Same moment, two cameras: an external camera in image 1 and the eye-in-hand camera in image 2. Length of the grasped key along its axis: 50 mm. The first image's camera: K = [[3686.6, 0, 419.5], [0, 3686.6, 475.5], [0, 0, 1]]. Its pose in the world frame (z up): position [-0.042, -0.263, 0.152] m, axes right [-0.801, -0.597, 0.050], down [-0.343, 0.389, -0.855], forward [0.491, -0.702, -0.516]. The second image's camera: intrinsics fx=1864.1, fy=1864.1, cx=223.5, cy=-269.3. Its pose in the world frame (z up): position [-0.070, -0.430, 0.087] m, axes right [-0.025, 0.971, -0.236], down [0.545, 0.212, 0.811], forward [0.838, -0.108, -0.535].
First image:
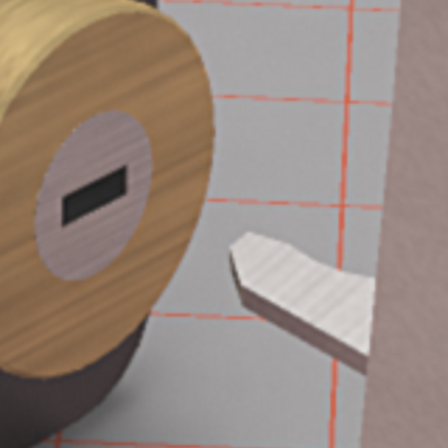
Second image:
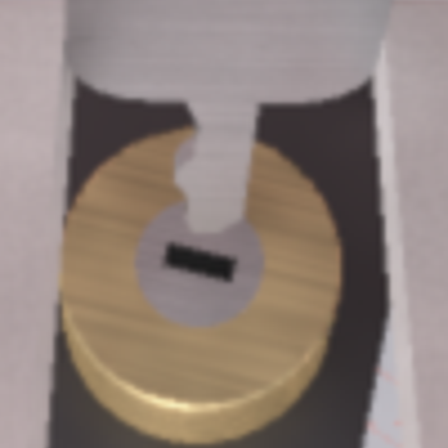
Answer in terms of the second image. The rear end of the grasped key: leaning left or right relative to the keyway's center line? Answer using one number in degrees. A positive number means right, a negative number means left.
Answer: 1
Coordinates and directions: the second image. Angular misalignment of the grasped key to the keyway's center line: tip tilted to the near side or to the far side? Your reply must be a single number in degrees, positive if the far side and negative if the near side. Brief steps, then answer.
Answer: If it were straight, the grasped key would be seen about 18° from end-on
It's seen about 26° from end-on
Its rear end leans 26 - 18 = 8° to the far side, so its tip points to the near side
So: -8
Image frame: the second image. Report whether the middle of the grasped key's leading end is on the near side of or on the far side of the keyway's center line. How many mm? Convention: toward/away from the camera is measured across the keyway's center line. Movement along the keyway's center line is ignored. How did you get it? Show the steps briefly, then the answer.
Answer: The second image: tip at (203, 223), keyway at (199, 262)
The first image: tip at (239, 250), keyway at (94, 195)
Let g be the gap along the axis, d the offset away from the second image's camera, and s the offset to the right in the second image
s ≈ 0.2 mm
In the second image it looks 3.5 mm out along the axis: 0.29 g + 0.96 d = 3.5
In the first image it looks 10.7 mm out along the axis: 0.81 g + 0.41 d - 0.41 s = 10.7
Solving: g = 13.5 mm, d = -0.4 mm
So: Near side, 0.4 mm
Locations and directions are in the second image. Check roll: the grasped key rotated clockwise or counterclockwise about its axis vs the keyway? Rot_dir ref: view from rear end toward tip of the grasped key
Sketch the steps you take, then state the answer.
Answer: Across its tip, its midline runs from (192, 222) to (214, 223)
Matched to the keyway, that would run from (193, 220) to (214, 225)
So it's rolled about 14° counterclockwise
So: Counterclockwise
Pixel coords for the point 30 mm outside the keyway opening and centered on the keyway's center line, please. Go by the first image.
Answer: (432, 332)
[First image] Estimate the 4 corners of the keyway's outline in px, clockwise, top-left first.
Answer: (61, 196), (126, 163), (126, 194), (61, 228)
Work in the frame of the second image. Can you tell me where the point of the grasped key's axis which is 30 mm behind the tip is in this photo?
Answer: (221, 54)
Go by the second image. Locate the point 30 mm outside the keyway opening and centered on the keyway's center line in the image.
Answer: (204, 153)
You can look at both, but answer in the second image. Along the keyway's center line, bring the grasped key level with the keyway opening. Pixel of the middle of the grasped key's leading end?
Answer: (201, 267)
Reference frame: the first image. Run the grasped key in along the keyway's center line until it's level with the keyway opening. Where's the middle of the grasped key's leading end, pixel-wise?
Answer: (91, 191)
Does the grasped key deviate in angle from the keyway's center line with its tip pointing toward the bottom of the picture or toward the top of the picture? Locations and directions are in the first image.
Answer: Up
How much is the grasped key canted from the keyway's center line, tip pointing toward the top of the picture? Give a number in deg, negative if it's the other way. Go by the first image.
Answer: 6
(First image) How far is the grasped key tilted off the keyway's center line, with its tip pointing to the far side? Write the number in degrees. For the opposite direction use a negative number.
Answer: -4
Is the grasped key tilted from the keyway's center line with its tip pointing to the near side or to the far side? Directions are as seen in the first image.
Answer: Near side
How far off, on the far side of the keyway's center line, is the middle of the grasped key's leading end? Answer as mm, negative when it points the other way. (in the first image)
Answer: -0.5
